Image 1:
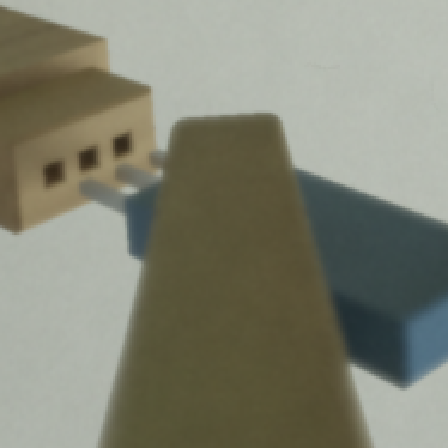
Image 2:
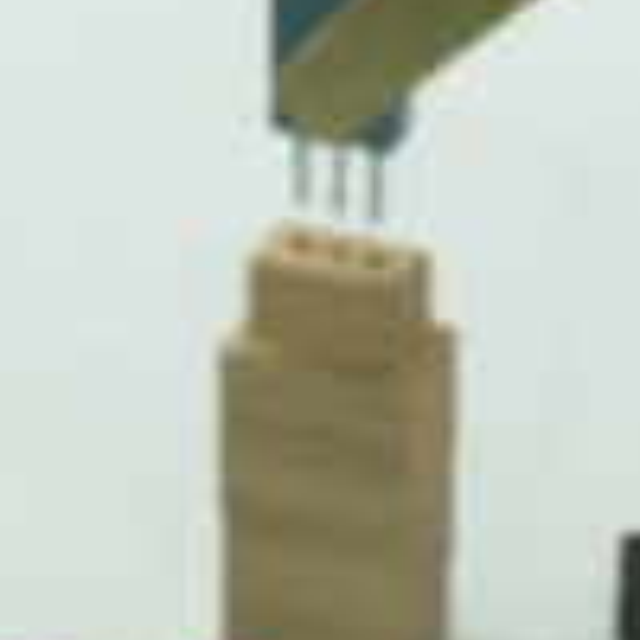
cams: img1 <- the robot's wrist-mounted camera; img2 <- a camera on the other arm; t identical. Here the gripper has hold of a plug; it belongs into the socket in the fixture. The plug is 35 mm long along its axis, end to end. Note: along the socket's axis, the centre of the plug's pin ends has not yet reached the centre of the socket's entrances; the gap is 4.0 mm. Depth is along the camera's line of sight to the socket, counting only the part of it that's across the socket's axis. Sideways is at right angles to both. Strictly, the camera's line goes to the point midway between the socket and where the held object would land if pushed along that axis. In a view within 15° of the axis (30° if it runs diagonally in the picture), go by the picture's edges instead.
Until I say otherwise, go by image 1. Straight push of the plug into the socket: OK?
Yes. It's lined up and straight, so slide it straight in.
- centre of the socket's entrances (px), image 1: (89,159)
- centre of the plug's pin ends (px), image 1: (120,171)
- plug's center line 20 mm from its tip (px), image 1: (299,247)
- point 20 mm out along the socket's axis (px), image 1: (260,230)
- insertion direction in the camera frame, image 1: [-0.68, -0.09, 0.73]
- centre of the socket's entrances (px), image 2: (339,252)
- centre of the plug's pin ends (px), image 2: (338,212)
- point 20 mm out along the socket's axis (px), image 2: (340,47)
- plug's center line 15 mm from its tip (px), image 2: (341,58)
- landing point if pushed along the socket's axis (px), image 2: (338,252)
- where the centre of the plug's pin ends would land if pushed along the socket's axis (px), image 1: (89,158)

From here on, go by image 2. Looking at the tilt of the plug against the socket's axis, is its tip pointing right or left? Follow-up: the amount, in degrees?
0 degrees
